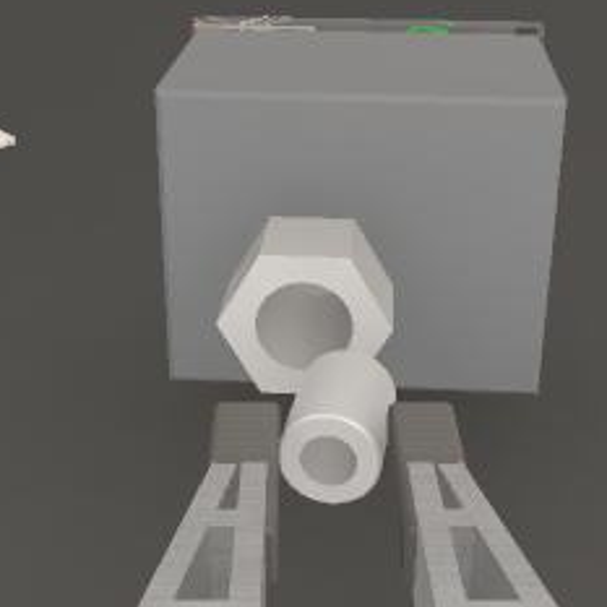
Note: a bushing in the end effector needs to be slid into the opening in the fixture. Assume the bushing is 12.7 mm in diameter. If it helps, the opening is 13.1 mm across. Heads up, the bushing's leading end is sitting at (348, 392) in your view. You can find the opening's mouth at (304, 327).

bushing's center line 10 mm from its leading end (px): (337, 431)
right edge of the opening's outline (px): (352, 333)
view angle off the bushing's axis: 30°
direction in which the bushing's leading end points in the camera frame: [0.18, -0.41, 0.89]
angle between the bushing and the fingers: 10°
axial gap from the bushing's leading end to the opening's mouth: 4 mm
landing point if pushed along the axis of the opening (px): (349, 376)
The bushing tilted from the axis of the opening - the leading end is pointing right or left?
right
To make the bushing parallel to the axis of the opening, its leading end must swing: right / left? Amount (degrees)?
left, 6°
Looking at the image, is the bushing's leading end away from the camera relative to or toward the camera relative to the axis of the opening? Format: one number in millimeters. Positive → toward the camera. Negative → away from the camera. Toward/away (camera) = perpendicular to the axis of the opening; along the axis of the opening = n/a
-7
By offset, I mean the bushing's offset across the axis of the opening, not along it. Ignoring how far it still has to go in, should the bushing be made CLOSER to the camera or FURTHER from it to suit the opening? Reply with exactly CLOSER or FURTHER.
CLOSER
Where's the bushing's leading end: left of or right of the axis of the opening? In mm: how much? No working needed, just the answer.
right, 7 mm
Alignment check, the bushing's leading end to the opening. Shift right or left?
left
